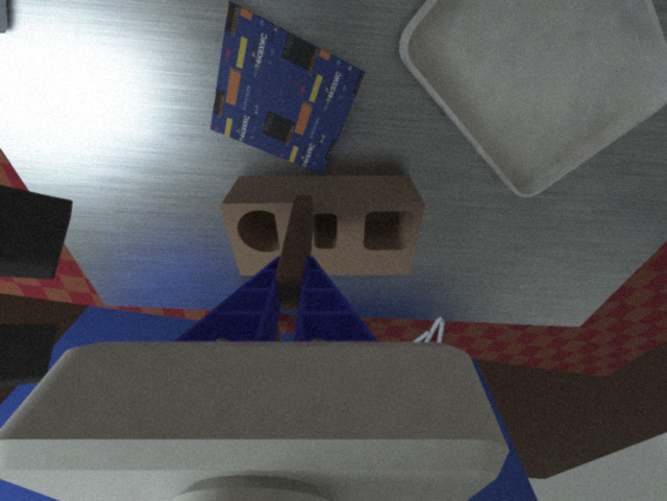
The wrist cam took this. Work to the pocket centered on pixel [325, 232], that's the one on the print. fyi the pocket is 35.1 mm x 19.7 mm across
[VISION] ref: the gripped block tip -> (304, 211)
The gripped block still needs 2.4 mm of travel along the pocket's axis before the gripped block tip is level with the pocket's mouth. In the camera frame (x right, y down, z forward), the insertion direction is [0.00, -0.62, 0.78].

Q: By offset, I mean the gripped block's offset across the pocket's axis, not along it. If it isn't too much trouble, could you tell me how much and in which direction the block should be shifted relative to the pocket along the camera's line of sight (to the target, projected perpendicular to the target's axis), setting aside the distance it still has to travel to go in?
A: 18.4 mm away from the camera

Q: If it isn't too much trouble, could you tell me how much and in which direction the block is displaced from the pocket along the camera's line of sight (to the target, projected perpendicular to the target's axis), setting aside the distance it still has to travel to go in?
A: 18.4 mm toward the camera

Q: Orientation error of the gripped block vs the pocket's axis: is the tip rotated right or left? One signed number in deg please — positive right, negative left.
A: 0

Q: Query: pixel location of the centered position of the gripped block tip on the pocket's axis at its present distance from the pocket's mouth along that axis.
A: (325, 233)

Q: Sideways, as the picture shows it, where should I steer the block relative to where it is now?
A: Further right

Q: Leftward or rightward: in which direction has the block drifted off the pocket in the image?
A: Leftward

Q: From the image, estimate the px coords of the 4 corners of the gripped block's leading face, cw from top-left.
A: (295, 195), (311, 195), (313, 226), (298, 226)

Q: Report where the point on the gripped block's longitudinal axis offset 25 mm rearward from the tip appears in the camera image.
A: (301, 230)

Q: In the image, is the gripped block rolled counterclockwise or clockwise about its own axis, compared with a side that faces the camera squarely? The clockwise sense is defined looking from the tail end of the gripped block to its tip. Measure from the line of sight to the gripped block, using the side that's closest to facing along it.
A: Counterclockwise

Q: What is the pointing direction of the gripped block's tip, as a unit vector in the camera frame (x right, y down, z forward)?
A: [0.00, -0.62, 0.78]

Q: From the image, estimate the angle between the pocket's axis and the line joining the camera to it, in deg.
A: 34°

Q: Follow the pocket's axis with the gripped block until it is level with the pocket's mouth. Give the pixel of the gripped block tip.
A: (304, 210)

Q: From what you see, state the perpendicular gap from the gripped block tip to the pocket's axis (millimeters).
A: 25.8 mm
